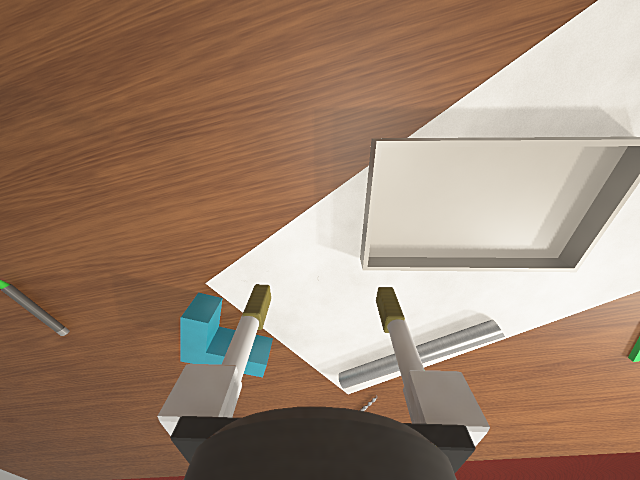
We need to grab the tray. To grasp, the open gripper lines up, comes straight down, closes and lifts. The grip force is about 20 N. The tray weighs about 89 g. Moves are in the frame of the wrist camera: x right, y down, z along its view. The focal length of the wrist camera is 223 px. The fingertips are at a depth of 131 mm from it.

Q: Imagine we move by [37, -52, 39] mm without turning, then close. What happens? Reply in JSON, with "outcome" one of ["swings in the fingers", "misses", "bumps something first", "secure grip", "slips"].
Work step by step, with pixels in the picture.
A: Open fingertips: [330, 211] and [412, 212]
Their height above the table: 24 mm
Way in: clear.
Between the pads: nothing. They close 4 mm short of it.
Answer: {"outcome": "misses"}
